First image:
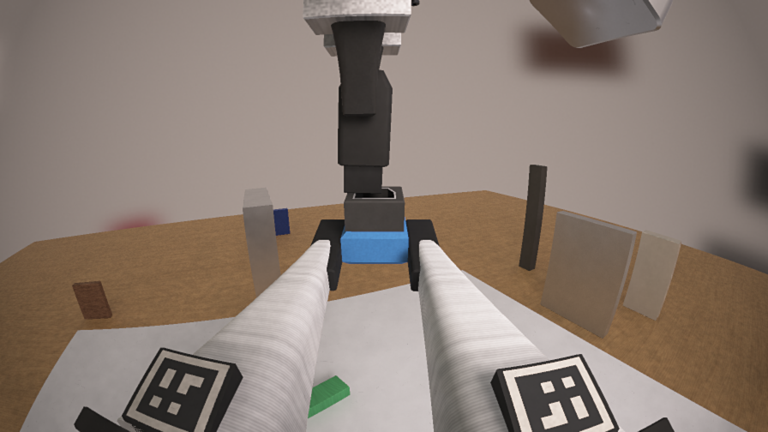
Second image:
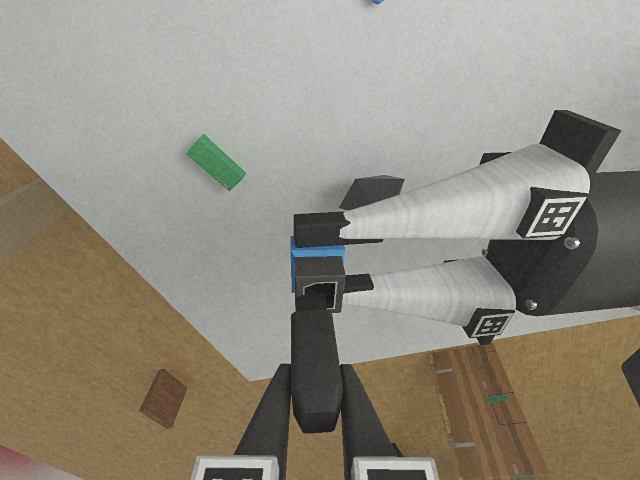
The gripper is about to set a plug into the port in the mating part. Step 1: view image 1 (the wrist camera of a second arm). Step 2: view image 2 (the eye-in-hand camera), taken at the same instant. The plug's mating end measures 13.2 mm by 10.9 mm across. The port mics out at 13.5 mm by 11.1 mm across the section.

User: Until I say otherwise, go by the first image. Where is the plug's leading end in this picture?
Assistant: (363, 188)

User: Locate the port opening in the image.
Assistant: (374, 193)

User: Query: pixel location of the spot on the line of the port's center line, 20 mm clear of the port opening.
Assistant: (374, 136)

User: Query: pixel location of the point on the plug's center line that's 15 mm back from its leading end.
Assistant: (364, 148)

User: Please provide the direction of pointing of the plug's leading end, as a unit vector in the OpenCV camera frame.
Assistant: [-0.04, 0.93, 0.38]

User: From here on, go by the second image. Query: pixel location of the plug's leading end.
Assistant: (310, 305)

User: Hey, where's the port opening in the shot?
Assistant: (319, 296)

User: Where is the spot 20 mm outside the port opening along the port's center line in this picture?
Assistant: (324, 343)

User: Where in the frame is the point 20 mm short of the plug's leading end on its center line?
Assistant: (313, 351)

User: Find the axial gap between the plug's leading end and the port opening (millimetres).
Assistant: 0.6

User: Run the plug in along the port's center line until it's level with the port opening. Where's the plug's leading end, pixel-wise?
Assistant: (310, 304)

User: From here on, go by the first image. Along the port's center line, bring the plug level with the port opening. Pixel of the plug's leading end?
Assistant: (363, 190)

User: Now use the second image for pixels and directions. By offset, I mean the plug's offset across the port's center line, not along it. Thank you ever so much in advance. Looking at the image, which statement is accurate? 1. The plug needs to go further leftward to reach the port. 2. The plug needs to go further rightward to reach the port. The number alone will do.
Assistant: 2

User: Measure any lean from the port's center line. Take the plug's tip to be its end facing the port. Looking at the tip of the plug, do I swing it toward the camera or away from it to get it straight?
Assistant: Toward

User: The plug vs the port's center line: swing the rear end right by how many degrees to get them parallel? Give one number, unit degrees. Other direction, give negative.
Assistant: -0.3

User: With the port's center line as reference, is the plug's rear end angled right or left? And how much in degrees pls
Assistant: 0.3° right

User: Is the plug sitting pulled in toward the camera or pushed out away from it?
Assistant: Pushed out away from the camera, 4.0 mm.
